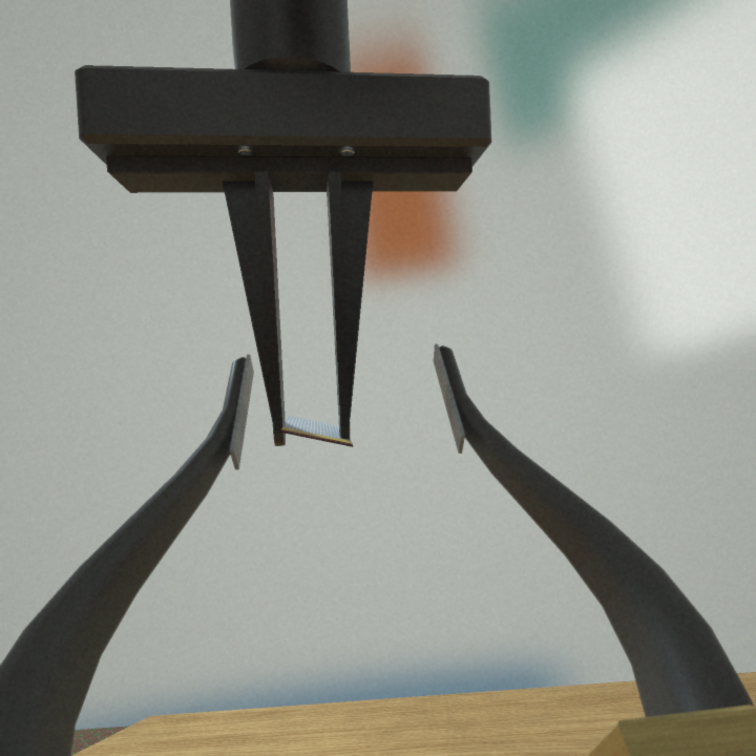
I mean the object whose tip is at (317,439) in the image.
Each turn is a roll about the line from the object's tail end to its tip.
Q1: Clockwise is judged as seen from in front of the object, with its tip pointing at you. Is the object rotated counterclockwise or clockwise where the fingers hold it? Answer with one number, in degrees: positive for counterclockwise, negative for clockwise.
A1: -16
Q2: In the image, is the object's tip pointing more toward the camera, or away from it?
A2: Toward
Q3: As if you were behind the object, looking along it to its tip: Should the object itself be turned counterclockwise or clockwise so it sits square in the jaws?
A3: Clockwise
